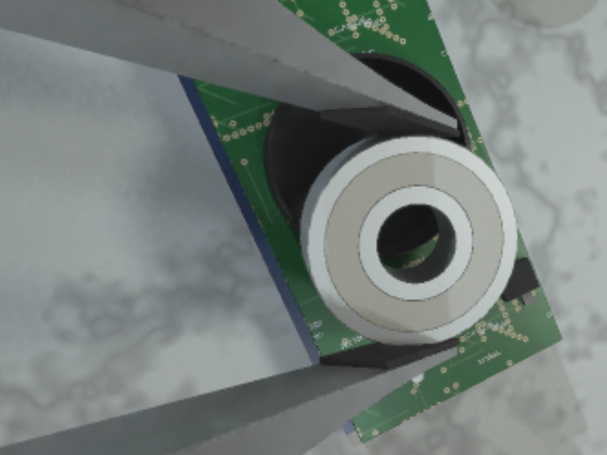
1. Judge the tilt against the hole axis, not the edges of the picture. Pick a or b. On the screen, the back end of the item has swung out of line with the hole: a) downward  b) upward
a
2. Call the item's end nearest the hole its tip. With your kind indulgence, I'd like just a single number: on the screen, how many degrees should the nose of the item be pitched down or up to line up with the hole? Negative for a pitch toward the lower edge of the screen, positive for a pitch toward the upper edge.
-7°
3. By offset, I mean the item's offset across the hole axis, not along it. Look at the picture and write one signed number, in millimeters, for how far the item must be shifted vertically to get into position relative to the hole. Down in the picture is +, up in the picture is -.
-17 mm
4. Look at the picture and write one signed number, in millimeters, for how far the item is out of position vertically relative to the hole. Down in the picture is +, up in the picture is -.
+17 mm
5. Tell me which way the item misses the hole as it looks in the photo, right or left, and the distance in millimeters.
Right, 5 millimeters
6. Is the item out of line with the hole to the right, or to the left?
right
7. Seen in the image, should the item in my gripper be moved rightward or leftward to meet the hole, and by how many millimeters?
Leftward, 5 mm
